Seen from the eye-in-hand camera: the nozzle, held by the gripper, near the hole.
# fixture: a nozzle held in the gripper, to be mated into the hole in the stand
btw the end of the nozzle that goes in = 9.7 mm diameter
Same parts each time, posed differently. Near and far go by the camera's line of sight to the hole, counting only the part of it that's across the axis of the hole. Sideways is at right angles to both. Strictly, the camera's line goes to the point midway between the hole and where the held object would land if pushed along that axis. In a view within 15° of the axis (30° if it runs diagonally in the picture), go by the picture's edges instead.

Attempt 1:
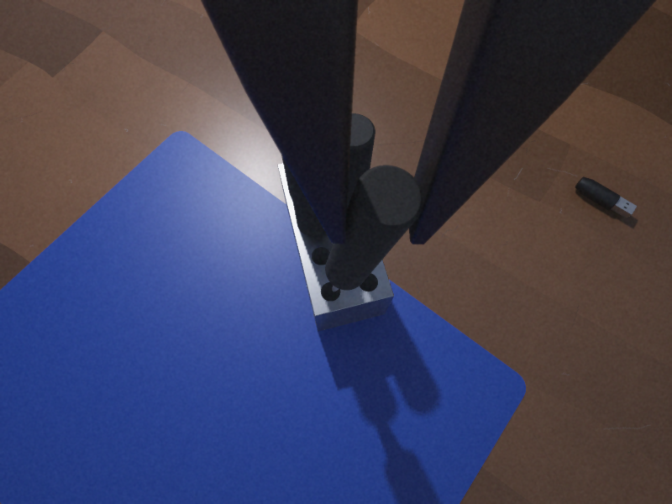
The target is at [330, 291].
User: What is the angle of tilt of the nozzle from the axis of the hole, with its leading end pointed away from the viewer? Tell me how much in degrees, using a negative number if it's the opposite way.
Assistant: 5
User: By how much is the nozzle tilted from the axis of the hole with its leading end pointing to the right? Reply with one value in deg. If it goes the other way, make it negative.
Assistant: -6
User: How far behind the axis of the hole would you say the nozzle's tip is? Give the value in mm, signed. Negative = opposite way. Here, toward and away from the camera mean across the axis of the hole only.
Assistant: -1.8
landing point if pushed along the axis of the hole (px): [334, 294]

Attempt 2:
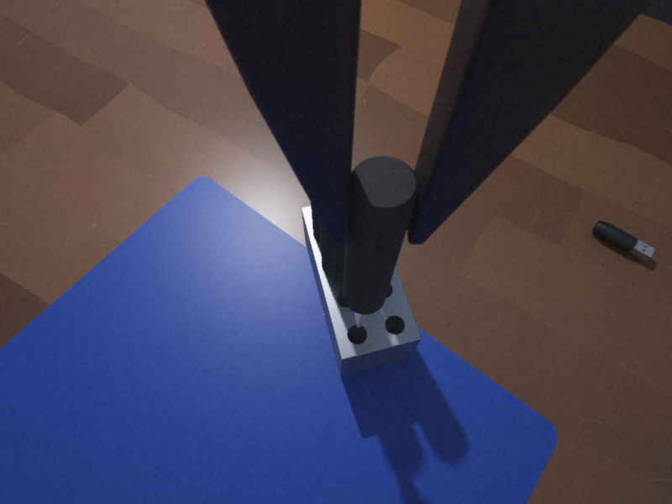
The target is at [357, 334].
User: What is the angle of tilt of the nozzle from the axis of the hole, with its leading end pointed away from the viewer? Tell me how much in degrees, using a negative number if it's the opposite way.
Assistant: 0
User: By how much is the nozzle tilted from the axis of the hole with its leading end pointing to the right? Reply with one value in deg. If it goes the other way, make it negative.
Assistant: 0
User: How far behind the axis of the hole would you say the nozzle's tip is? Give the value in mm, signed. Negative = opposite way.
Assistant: 0.0
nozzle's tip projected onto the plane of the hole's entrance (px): [357, 334]

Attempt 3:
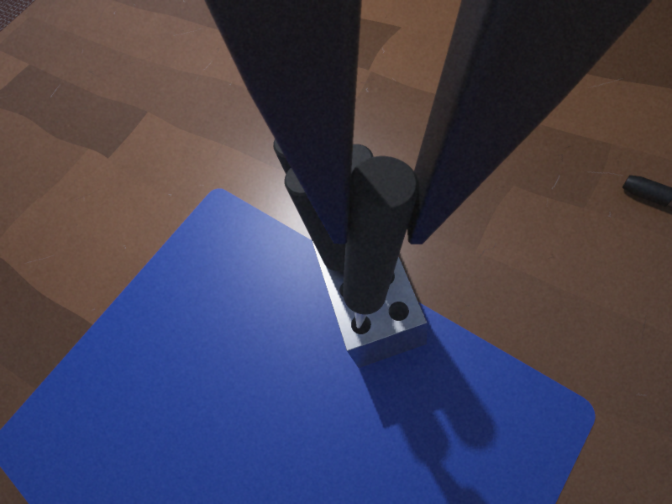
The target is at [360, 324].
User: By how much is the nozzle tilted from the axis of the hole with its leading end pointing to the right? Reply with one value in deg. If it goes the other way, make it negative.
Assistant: -10
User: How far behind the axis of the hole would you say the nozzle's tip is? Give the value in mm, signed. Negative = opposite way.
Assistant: -3.9
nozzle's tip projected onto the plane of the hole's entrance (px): [361, 332]

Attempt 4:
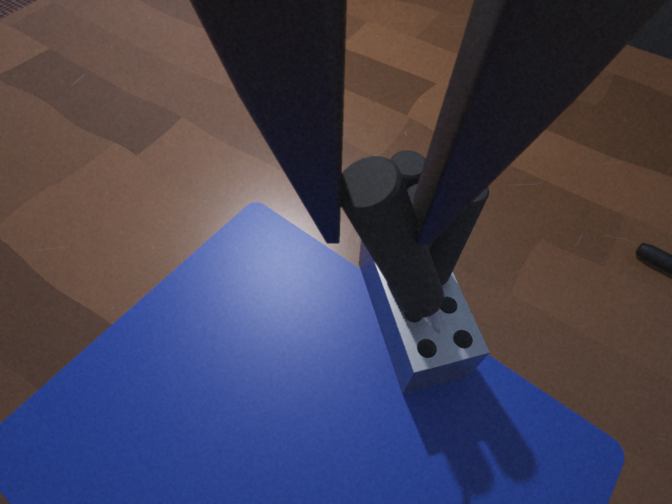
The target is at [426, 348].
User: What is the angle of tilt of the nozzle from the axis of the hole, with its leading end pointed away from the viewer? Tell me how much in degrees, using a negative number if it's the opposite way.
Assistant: 13
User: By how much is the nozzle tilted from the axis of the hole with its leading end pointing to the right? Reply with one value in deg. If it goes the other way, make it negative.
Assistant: 16
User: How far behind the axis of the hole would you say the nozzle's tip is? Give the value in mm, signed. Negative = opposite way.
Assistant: -1.5
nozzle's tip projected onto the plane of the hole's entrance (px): [427, 351]

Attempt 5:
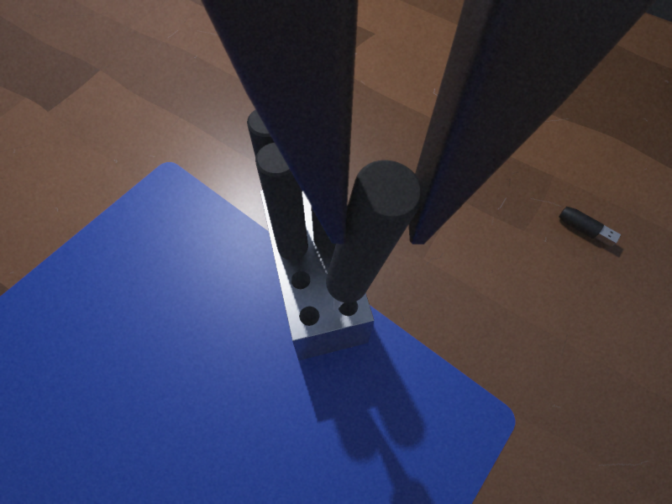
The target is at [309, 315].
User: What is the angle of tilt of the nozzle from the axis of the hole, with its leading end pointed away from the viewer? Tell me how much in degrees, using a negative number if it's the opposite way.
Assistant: 6
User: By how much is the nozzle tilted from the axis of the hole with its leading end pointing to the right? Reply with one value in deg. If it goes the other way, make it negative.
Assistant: -6
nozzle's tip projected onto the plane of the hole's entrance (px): [335, 314]

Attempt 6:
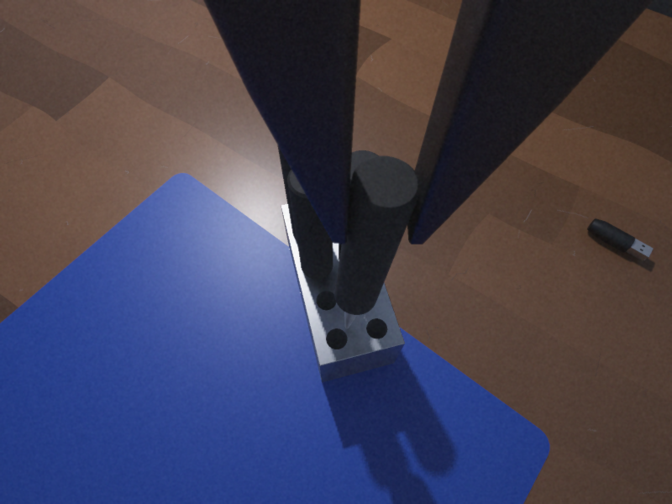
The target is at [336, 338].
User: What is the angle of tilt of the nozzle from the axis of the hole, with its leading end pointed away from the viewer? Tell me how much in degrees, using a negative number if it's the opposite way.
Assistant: 0
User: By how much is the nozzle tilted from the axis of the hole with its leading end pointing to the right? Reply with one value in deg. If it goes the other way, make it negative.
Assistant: -3
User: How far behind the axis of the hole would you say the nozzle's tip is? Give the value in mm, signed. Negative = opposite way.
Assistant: 5.5
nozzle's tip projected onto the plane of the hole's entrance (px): [346, 328]
